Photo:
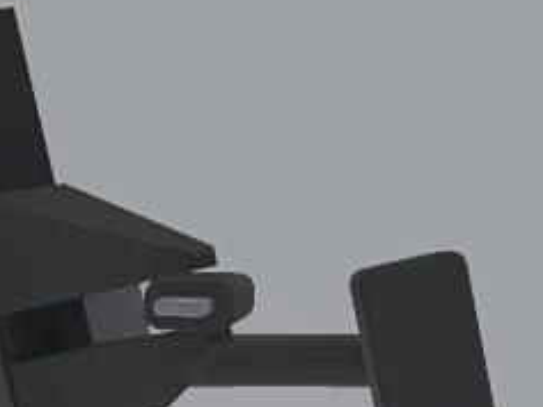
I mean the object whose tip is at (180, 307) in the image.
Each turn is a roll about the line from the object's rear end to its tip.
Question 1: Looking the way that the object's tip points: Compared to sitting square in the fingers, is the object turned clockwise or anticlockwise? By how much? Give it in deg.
13.7 deg anticlockwise

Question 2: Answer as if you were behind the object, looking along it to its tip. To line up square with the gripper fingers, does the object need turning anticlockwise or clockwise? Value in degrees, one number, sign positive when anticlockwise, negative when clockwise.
-13.7

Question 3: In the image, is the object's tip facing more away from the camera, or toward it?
Toward
